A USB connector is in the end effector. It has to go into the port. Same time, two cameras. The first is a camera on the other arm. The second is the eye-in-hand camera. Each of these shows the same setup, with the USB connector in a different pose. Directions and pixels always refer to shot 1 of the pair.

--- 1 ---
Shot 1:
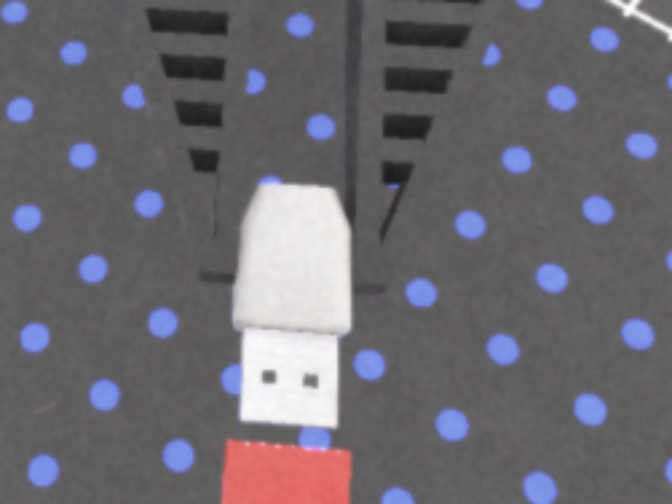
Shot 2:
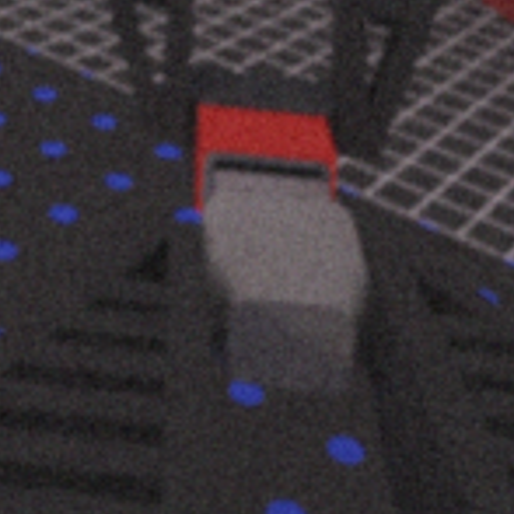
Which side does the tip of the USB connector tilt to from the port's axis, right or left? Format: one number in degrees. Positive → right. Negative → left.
0
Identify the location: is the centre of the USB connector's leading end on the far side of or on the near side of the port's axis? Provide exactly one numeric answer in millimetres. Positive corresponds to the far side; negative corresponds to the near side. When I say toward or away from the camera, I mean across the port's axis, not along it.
0.0
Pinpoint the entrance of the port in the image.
[285, 447]
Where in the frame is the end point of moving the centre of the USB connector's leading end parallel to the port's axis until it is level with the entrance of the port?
[285, 447]
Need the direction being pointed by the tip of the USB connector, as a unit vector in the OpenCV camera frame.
[-0.09, 0.95, -0.29]

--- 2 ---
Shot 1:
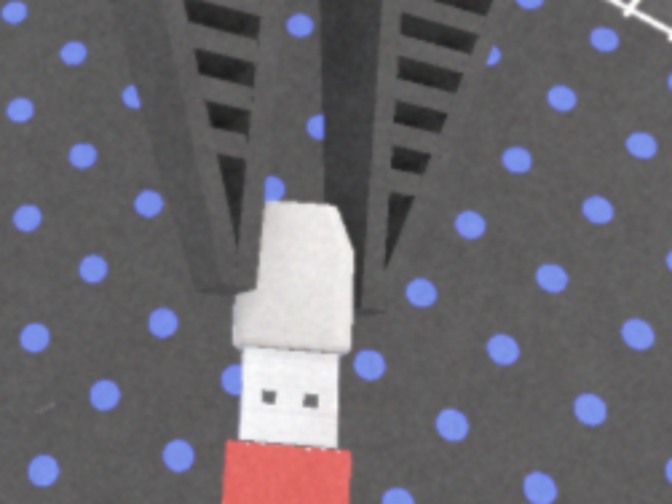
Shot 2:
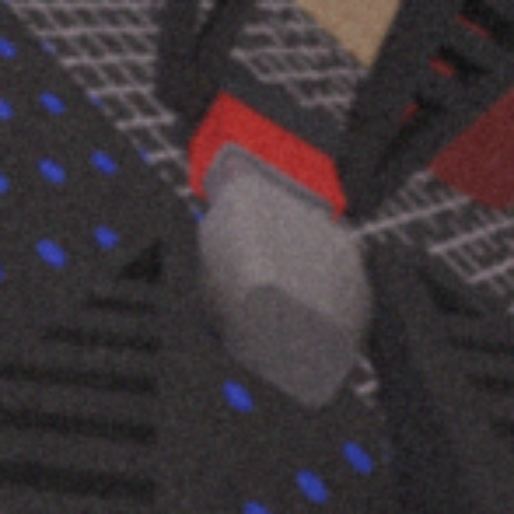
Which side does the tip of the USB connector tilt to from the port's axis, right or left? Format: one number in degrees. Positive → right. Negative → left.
0
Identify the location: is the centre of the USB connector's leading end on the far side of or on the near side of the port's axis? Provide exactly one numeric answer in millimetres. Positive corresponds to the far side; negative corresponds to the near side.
-0.1
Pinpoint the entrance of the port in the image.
[285, 447]
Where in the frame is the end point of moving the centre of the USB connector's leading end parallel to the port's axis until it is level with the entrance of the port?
[285, 447]
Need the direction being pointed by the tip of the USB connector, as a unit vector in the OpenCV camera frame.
[-0.09, 0.96, -0.28]

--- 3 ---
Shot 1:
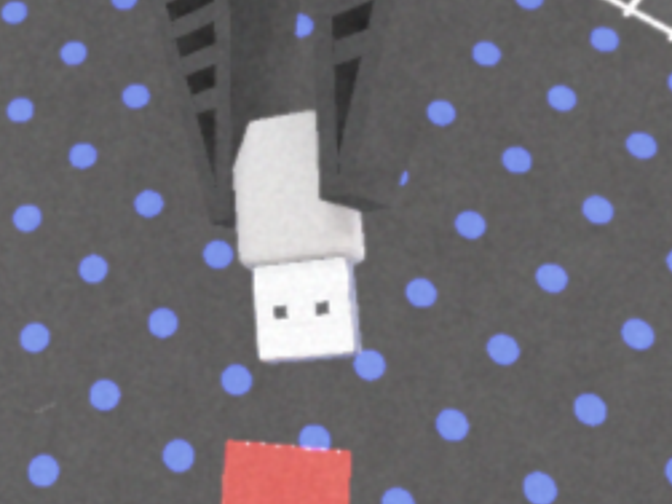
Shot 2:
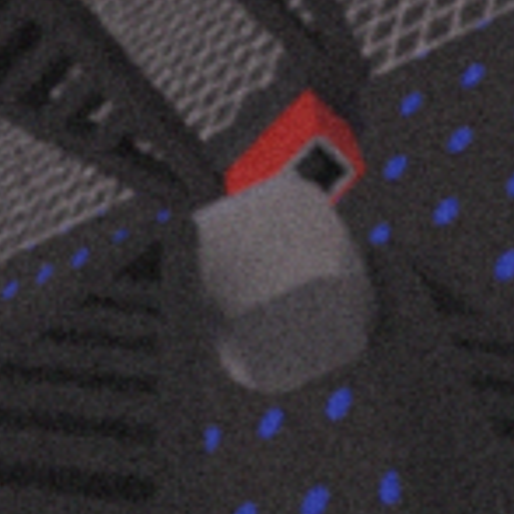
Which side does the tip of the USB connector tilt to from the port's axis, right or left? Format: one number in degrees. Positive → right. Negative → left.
7
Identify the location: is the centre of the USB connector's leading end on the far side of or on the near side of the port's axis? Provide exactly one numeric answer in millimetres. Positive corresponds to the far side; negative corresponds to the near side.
-5.7
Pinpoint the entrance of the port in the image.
[285, 447]
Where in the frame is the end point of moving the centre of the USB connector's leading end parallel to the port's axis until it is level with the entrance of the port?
[307, 447]
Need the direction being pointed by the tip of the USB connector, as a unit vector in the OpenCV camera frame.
[0.03, 0.95, -0.30]

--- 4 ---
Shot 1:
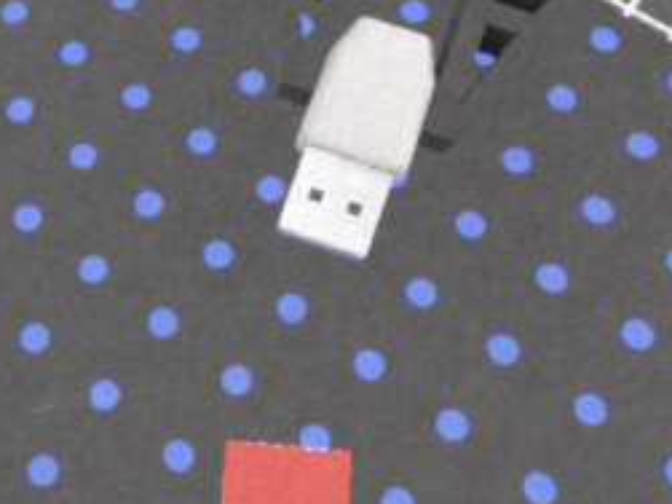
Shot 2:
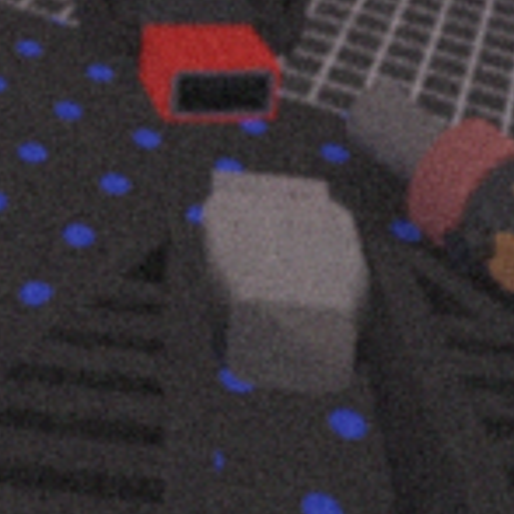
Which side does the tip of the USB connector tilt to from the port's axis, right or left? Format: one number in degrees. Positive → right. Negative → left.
-17
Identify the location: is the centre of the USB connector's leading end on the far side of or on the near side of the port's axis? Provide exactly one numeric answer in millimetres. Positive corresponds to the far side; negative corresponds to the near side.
-0.4
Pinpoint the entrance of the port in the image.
[285, 447]
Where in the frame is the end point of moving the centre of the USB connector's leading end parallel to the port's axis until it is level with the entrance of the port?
[313, 449]
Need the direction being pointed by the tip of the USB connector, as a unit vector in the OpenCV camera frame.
[-0.36, 0.92, -0.15]

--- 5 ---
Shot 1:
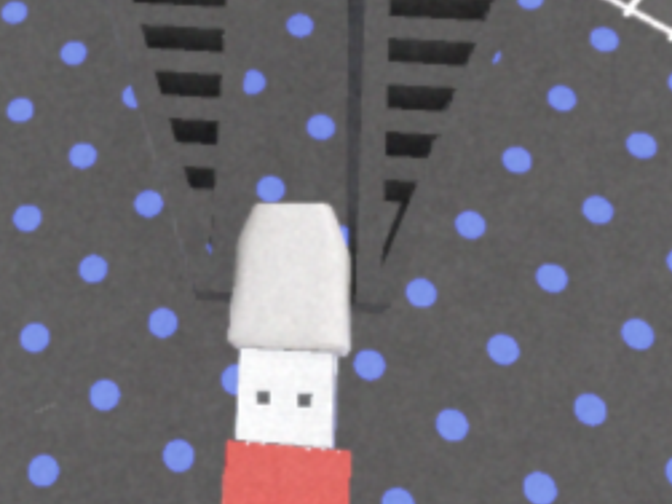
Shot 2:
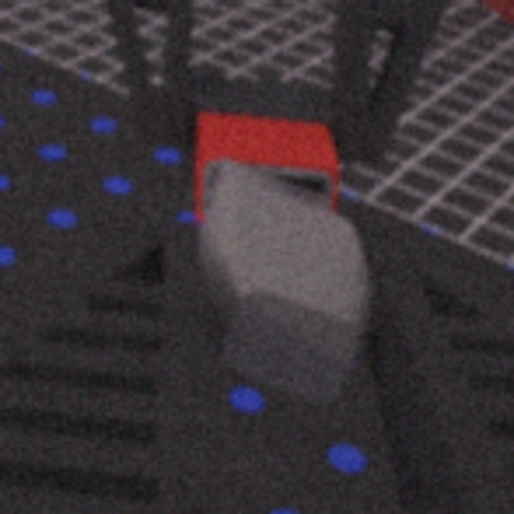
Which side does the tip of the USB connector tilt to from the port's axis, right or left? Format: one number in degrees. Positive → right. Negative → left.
0
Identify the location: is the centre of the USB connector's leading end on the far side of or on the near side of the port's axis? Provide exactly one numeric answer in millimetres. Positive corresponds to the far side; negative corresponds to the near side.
0.0
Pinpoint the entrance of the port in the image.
[285, 447]
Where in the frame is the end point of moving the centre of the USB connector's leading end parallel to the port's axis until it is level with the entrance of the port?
[285, 447]
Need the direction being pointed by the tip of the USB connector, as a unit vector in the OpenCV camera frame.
[-0.09, 0.95, -0.29]

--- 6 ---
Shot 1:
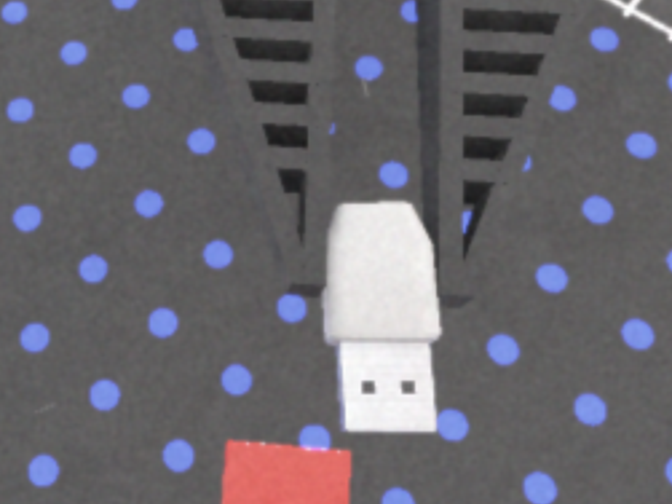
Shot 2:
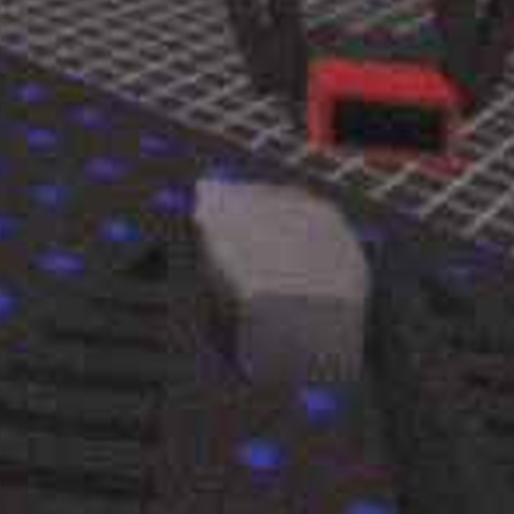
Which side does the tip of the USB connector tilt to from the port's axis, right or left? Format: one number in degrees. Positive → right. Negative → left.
5
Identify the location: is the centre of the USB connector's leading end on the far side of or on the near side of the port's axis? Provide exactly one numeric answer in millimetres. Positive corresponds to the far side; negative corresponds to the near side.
10.6
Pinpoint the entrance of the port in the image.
[285, 447]
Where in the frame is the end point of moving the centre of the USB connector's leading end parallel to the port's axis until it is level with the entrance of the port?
[387, 458]
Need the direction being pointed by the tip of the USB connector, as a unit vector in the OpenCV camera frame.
[0.00, 0.96, -0.29]
